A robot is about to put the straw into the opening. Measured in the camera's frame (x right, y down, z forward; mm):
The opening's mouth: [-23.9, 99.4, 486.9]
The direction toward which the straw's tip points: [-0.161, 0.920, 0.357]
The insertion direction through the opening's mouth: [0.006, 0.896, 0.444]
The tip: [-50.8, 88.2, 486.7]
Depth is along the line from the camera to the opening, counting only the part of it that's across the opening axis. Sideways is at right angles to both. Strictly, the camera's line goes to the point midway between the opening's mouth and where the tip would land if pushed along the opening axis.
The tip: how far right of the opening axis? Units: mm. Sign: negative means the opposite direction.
-26
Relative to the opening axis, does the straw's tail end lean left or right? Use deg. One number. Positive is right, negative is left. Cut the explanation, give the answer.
10
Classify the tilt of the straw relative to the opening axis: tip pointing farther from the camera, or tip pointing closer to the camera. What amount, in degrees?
4° closer
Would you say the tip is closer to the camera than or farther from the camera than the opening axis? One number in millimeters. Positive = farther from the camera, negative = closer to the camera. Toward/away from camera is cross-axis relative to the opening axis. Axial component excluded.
7
